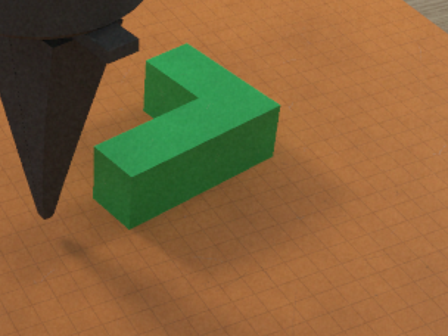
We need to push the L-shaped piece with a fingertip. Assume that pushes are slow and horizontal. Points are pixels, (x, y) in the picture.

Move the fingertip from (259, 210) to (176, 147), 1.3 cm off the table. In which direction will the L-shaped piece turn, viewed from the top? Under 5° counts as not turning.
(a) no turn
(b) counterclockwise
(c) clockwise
c

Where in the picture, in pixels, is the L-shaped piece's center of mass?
(188, 133)
